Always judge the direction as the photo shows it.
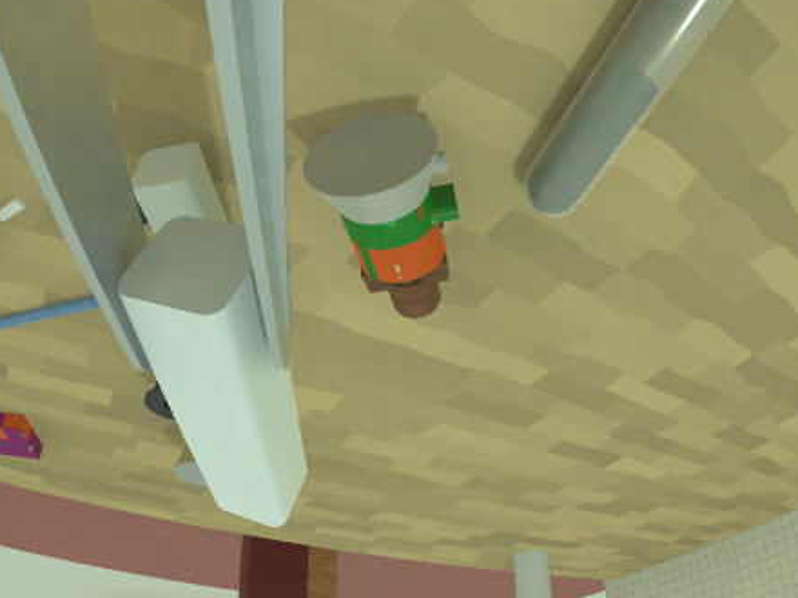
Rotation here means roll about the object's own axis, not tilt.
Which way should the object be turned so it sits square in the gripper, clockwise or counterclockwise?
Counterclockwise
